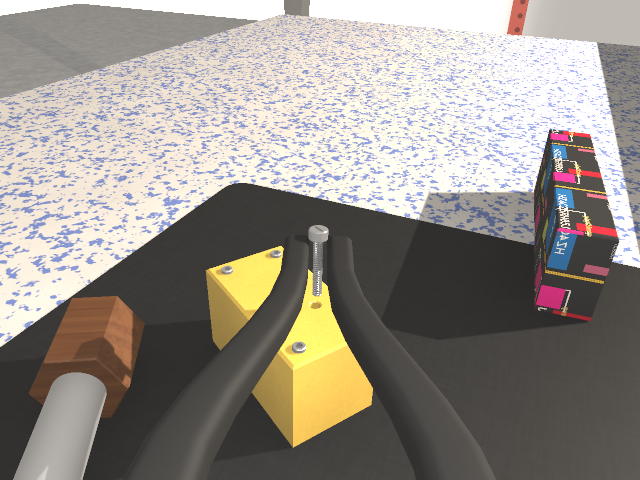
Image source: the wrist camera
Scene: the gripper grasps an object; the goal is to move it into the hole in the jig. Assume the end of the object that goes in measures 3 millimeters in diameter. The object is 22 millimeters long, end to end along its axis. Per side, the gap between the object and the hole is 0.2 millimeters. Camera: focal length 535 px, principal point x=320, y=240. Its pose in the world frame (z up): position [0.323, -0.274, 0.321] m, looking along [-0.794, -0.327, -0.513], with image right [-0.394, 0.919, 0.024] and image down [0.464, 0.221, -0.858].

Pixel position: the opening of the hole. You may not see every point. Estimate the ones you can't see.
x=315, y=304
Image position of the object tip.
x=316, y=294
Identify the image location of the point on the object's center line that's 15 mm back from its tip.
x=318, y=251
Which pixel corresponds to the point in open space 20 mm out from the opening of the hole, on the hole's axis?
x=316, y=250
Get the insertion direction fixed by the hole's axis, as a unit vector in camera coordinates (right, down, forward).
[-0.02, 0.86, 0.51]
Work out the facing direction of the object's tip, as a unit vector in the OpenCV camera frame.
[-0.02, 0.89, 0.45]
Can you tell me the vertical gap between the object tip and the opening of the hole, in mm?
4.8 mm
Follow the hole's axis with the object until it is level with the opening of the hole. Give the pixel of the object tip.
x=316, y=306
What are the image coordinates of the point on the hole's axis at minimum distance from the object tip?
x=315, y=292
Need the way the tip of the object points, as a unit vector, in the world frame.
[0.07, 0.03, -1.00]
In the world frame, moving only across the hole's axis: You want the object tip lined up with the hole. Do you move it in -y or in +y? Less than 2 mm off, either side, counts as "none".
none
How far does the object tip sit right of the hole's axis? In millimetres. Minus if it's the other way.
+0.4
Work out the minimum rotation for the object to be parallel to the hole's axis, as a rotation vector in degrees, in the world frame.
[-2, 4, 0]
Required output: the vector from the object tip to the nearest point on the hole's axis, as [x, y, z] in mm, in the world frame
[-0.6, -0.7, 0.0]
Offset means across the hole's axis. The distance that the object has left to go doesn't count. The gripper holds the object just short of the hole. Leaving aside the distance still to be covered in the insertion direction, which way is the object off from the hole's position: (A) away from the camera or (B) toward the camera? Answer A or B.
B
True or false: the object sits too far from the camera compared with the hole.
False
